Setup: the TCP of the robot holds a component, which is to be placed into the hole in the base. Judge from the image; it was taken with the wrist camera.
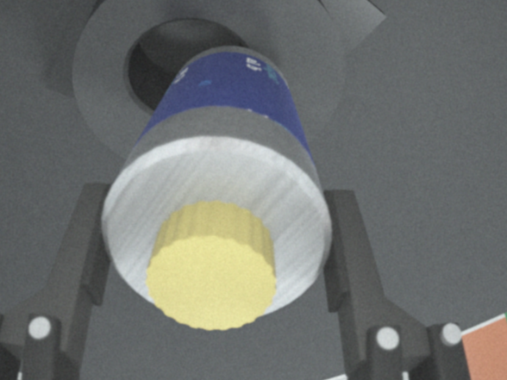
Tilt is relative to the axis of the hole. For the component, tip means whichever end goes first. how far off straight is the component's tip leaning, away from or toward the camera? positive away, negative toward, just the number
+21°
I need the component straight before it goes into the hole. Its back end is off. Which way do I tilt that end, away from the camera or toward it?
Away from the camera.
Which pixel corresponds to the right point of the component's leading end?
x=285, y=103
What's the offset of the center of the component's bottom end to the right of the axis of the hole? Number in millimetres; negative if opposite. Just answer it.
+17.4
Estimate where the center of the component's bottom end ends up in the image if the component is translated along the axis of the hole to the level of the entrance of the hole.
x=228, y=90
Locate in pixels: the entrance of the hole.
x=189, y=76
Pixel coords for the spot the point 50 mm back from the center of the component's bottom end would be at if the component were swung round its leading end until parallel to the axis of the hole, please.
x=240, y=191
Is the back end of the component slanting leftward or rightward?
It slants leftward.
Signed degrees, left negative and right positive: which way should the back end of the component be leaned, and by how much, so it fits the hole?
+6°
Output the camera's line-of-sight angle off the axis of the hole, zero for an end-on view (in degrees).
35°
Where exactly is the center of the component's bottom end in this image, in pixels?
x=230, y=103
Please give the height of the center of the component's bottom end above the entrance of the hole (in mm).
9.9 mm
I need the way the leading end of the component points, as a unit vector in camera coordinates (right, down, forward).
[0.03, -0.57, 0.82]
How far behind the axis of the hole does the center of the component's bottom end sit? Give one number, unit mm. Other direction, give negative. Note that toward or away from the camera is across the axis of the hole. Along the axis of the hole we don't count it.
+9.3
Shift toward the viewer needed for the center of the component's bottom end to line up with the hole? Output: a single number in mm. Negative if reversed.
+9.3
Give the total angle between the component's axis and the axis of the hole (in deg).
21°
